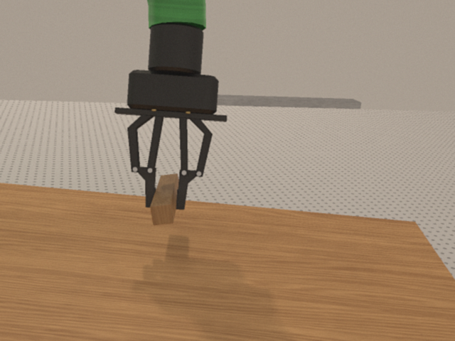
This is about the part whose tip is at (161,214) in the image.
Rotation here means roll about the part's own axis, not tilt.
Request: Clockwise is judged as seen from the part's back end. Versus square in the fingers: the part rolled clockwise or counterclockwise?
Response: Clockwise
